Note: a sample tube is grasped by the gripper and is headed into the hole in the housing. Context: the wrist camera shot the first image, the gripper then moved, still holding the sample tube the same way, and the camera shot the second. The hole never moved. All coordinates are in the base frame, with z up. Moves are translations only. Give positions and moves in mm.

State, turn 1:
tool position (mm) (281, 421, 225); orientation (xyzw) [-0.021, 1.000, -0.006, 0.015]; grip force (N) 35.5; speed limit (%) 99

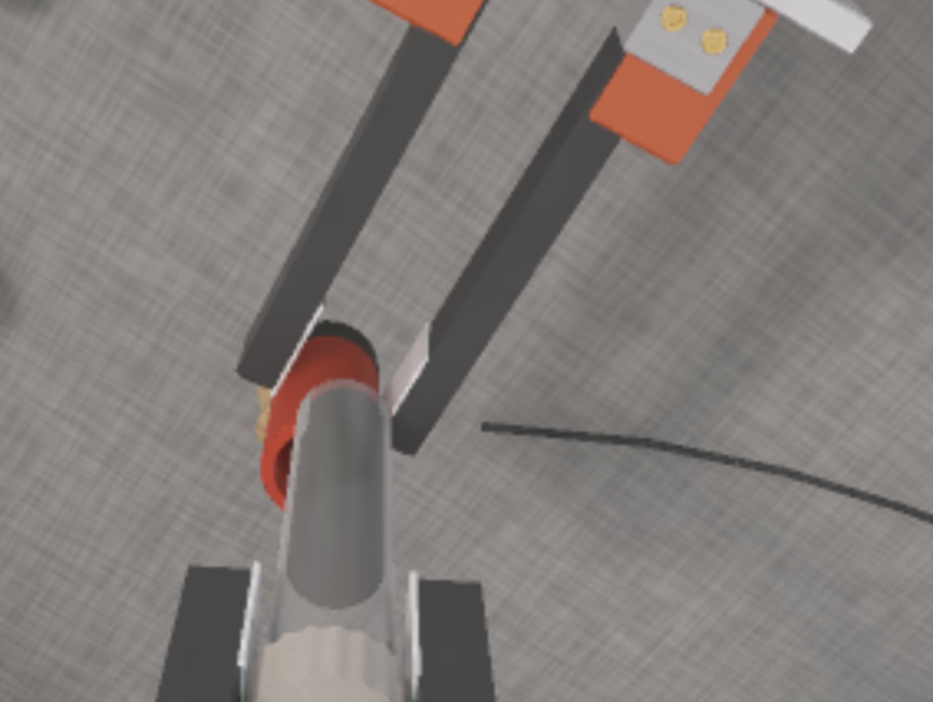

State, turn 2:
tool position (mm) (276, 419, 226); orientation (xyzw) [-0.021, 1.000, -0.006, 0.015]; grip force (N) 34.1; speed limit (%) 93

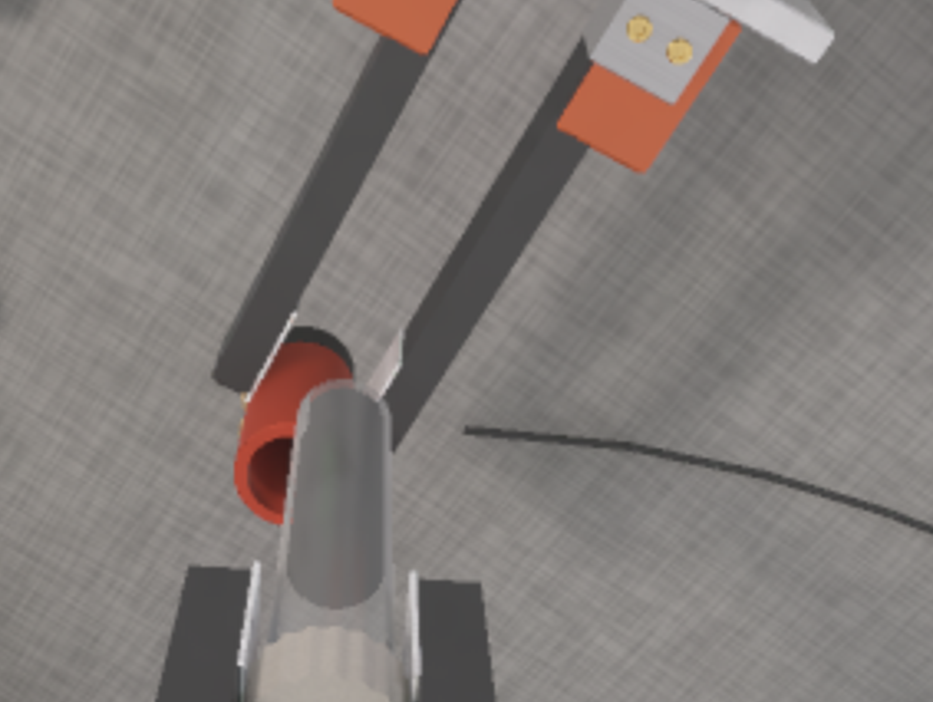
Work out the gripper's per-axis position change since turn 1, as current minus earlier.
(-5, -2, 1)
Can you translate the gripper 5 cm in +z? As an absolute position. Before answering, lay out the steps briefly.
Now at (276, 419, 226)
Move by (0, 0, 50)
x: 276 + 0 = 276
y: 419 + 0 = 419
z: 226 + 50 = 276
=> (276, 419, 276)
